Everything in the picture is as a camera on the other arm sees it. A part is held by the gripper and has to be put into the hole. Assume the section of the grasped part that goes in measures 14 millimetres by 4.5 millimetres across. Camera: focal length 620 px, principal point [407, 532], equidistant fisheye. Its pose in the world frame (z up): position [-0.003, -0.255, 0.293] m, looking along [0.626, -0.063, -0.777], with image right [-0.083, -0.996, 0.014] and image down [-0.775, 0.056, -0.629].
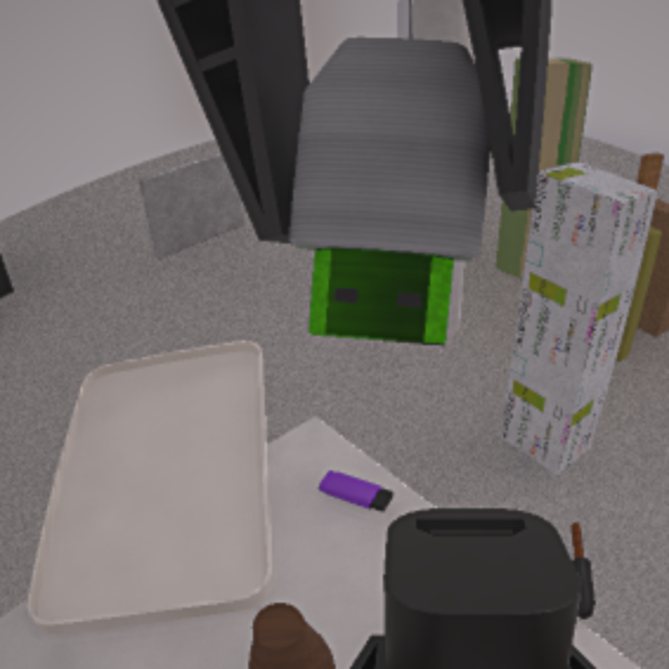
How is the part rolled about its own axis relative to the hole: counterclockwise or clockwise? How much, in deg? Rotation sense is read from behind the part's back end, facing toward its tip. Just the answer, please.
clockwise, 3.8 deg

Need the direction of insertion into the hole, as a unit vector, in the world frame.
[-0.42, 0.02, -0.91]

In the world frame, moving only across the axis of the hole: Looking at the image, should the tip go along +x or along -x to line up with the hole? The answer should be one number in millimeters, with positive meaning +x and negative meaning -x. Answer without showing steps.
9.0

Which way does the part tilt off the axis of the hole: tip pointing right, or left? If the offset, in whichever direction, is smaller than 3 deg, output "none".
left

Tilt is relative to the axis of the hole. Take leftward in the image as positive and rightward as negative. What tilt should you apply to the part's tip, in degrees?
-5.1°

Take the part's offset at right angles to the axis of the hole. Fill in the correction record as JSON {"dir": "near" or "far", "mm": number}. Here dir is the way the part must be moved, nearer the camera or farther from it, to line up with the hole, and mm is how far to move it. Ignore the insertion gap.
{"dir": "far", "mm": 11.5}

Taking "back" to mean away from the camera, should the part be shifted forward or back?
back

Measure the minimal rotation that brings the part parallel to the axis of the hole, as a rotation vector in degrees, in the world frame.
[-5, -5, 2]

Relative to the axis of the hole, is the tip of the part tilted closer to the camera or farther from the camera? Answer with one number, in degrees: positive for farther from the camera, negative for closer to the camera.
-6.1

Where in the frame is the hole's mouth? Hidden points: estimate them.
[471, 526]

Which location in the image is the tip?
[376, 339]

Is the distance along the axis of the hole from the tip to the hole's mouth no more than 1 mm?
no

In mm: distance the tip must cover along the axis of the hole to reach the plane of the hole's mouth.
26.4 mm

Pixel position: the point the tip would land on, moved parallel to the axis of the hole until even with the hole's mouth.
[381, 568]

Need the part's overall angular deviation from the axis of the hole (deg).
8.0 deg
